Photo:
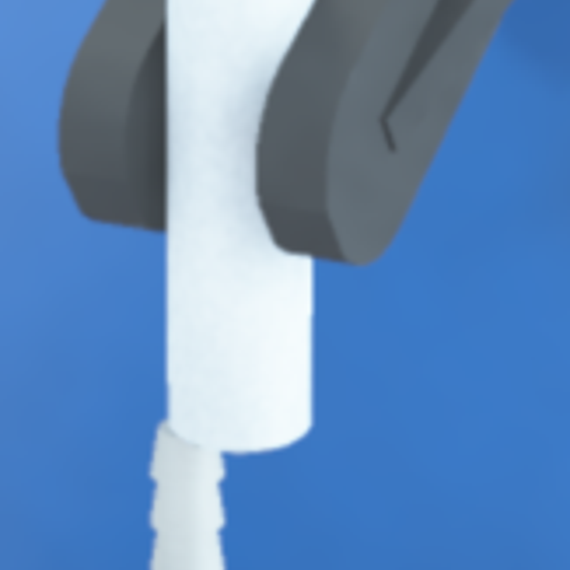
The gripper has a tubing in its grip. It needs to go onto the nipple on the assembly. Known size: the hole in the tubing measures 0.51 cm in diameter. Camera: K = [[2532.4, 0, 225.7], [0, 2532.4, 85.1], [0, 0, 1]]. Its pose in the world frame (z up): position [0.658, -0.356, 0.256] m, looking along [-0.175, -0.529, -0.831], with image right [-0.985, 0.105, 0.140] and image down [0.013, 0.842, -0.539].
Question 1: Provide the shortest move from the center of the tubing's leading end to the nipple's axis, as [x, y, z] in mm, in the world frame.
[3.2, -0.6, -0.6]
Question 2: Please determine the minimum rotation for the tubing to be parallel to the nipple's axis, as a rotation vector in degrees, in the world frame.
[0, 0, 0]
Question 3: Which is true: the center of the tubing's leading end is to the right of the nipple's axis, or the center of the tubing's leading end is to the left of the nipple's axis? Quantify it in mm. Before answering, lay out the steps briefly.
Leading end at (238, 426), nipple at (187, 427)
Gap along the axis ≈ 0.1 mm
Pushed straight on, it lands at (238, 429)
Its miss has a component of 51.5 px to the right
Scale that way ≈ 15.7 px/mm
Offset = 51.5 / 15.7 = 3.3 mm
=> 3.3 mm right
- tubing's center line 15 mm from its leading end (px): (239, 201)
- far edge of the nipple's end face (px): (187, 416)
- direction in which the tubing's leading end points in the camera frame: [0.00, 0.97, 0.25]
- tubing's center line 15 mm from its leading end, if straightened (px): (239, 201)
